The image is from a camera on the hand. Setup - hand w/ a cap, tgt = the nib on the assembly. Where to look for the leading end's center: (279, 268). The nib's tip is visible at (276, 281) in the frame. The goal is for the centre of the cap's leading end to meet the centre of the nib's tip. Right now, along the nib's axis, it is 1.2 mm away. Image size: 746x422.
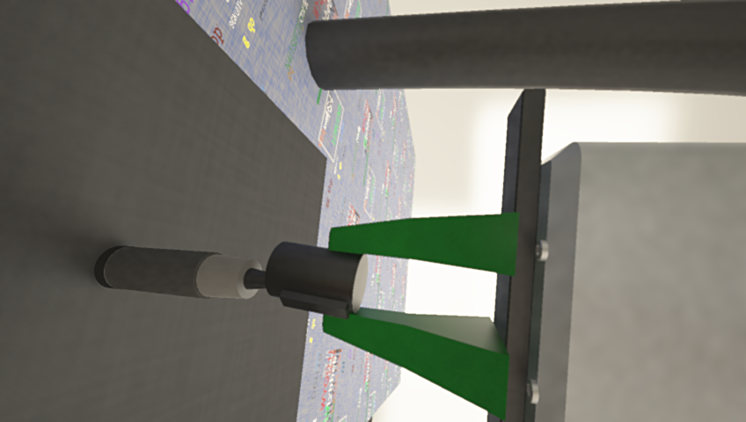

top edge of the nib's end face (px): (277, 274)
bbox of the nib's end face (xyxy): [272, 274, 280, 287]
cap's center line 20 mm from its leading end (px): (332, 277)
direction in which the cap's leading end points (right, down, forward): [-0.97, -0.12, 0.20]
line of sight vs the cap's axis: 63°
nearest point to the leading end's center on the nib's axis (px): (279, 281)
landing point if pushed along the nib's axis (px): (276, 268)
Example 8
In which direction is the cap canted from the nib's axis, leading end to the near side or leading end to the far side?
near side
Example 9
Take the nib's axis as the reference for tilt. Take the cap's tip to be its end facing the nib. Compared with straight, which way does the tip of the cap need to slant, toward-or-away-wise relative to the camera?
Away from the camera
